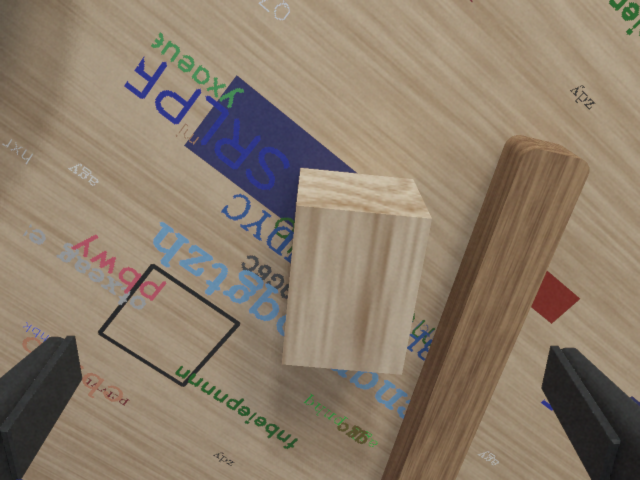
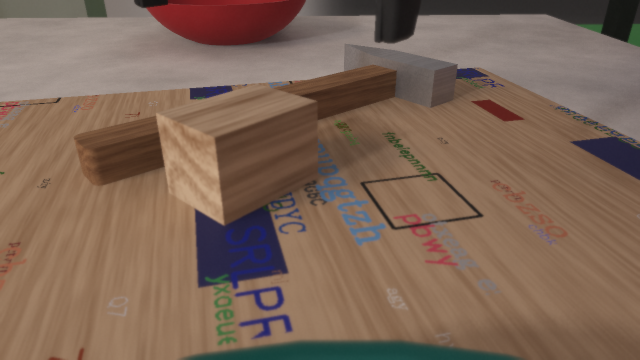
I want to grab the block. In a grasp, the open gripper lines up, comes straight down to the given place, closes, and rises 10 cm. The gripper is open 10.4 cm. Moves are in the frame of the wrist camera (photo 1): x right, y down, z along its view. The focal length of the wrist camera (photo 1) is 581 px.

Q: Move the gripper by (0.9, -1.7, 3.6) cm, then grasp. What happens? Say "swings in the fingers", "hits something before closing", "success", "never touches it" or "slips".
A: success
